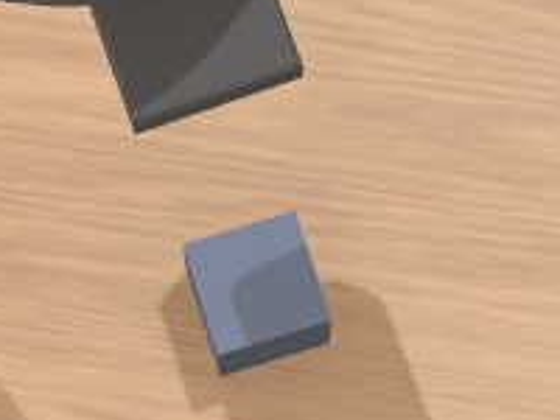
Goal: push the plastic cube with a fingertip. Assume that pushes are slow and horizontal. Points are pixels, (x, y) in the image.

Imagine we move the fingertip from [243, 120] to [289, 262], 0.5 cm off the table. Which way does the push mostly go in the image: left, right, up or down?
down

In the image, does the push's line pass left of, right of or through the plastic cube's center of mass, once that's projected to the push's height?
Right of it

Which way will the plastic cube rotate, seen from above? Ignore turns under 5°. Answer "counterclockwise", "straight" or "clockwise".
clockwise
